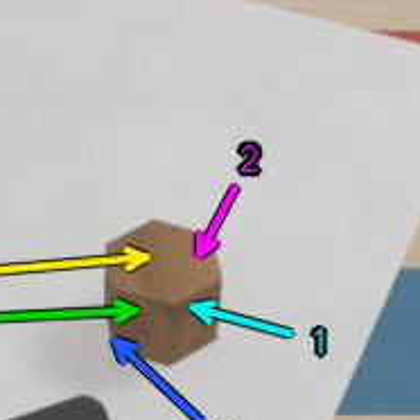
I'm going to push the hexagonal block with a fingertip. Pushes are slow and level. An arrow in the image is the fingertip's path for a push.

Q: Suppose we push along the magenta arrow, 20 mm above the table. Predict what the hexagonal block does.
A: It slides, and turns clockwise by about 20° (seen from above).
